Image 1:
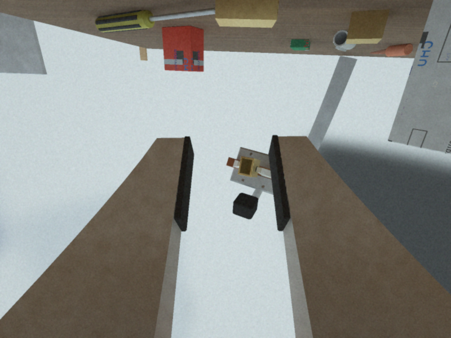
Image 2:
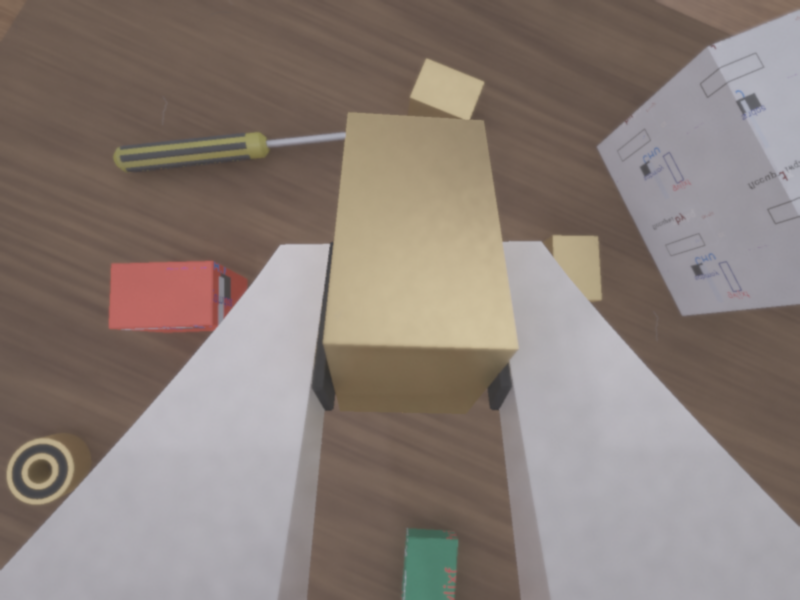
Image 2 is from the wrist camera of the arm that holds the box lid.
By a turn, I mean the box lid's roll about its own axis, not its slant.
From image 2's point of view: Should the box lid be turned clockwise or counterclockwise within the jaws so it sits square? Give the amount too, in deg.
Counterclockwise, 5 deg
